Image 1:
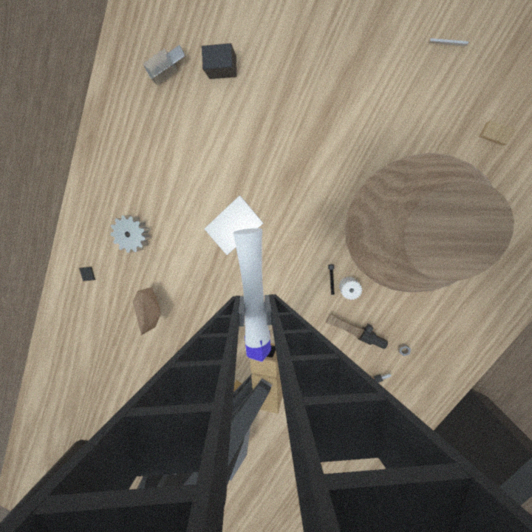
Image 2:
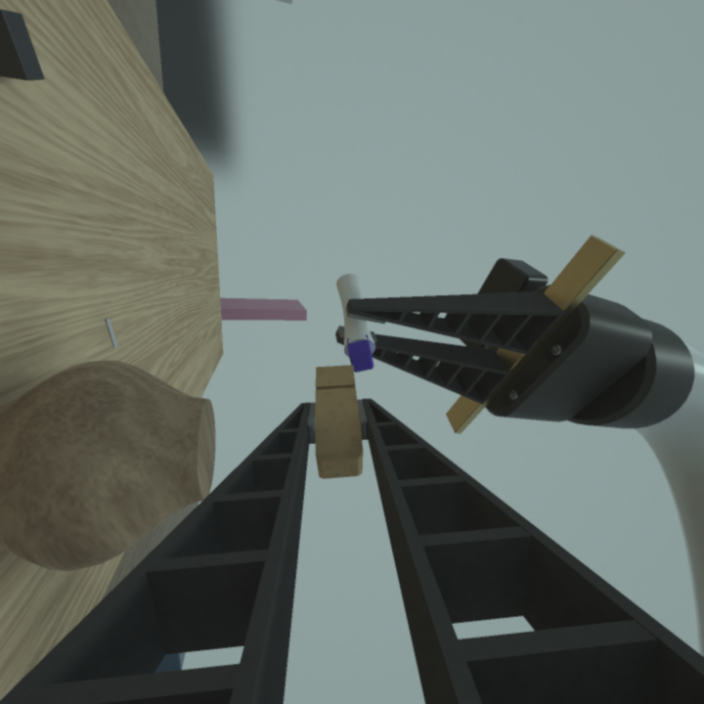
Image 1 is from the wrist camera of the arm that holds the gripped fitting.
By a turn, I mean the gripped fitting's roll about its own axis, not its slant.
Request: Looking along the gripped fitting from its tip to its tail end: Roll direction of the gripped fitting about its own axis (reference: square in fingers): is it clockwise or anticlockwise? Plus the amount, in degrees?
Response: 31° anticlockwise
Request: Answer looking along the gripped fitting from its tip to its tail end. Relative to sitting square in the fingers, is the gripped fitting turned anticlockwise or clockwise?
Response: Anticlockwise
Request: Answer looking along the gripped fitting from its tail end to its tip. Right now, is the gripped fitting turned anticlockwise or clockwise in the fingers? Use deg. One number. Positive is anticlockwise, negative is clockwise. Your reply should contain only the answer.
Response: -31
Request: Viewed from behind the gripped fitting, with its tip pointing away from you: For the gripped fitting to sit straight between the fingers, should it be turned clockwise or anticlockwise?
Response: Anticlockwise
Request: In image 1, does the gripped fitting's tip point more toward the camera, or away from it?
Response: Away
